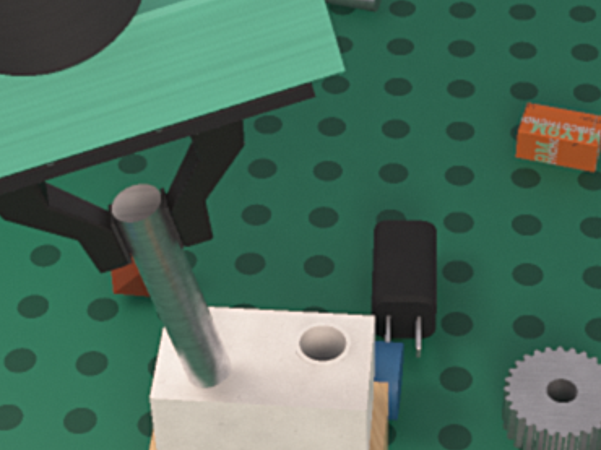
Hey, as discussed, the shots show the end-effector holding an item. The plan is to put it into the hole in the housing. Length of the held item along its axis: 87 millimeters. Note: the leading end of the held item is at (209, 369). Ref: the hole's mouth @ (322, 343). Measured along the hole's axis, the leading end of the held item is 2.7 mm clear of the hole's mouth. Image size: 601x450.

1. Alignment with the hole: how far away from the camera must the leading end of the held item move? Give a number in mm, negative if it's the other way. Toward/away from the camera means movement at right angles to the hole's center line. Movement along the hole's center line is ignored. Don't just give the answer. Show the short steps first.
Tip at (209, 369), hole at (322, 343)
Gap along the axis ≈ 2.7 mm
Pushed straight in, it lands at (209, 374)
Its miss has a component of 24.8 px towards the camera
Scale that way ≈ 2.16 px/mm
Offset = 24.8 / 2.16 = 11.5 mm
Answer: 11.5
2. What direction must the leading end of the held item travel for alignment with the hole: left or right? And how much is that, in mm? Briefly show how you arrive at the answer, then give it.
Tip at (209, 369), hole at (322, 343)
Gap along the axis ≈ 2.7 mm
Pushed straight in, it lands at (209, 374)
Its miss has a component of 114.7 px left
Scale that way ≈ 2.83 px/mm
Offset = 114.7 / 2.83 = 40.5 mm
Answer: 40.5 mm right
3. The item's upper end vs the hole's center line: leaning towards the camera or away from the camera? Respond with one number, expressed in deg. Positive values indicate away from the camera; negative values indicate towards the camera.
-1
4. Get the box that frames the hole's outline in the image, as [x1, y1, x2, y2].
[299, 325, 346, 361]
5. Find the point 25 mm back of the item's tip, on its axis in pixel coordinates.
(189, 324)
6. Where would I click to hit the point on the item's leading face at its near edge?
(209, 387)
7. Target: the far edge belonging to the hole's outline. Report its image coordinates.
(321, 325)
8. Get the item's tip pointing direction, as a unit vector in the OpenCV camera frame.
[0.23, 0.67, 0.70]
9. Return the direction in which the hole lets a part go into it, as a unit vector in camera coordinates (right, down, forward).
[0.02, 0.72, 0.70]
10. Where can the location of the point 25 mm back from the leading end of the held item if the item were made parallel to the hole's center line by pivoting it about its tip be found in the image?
(204, 321)
